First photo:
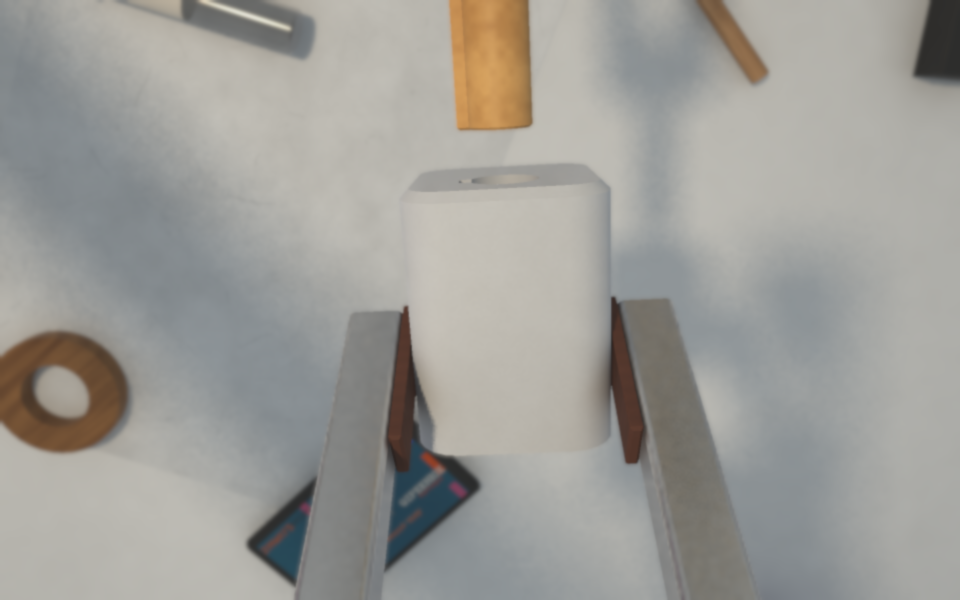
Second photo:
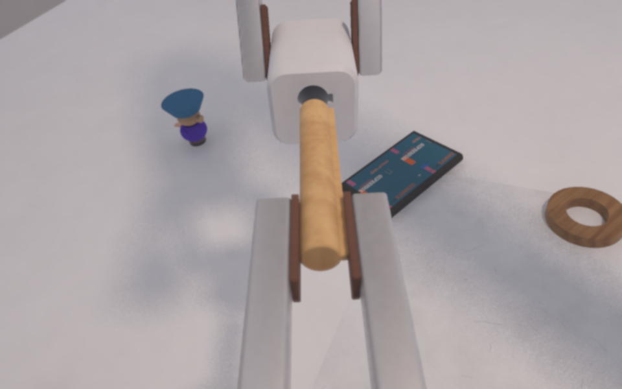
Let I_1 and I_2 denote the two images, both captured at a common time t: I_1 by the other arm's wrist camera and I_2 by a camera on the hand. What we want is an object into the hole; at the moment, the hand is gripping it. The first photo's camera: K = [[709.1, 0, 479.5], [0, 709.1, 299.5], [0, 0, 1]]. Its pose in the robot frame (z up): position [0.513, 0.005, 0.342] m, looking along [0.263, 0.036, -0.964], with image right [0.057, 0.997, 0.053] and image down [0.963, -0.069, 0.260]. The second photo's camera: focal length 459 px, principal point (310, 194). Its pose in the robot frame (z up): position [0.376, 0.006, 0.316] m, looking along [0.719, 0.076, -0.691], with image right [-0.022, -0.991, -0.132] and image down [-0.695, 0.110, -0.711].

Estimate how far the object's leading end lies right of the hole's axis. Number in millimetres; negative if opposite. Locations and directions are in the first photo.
-0.3

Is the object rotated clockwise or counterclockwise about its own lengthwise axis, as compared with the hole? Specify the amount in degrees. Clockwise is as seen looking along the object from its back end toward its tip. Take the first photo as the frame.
0°

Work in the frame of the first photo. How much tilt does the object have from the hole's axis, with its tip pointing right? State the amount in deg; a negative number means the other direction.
0
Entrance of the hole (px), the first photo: (504, 179)
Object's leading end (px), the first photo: (500, 128)
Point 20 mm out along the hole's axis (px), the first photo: (498, 52)
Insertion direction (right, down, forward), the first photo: [0.06, 0.96, 0.29]
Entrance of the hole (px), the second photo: (313, 99)
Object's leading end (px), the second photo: (314, 111)
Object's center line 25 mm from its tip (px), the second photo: (316, 153)
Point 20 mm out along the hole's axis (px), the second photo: (314, 129)
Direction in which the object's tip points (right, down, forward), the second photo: [-0.02, -0.68, 0.74]
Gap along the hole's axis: 8.3 mm
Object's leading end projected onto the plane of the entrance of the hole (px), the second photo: (313, 99)
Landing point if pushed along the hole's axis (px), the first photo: (502, 179)
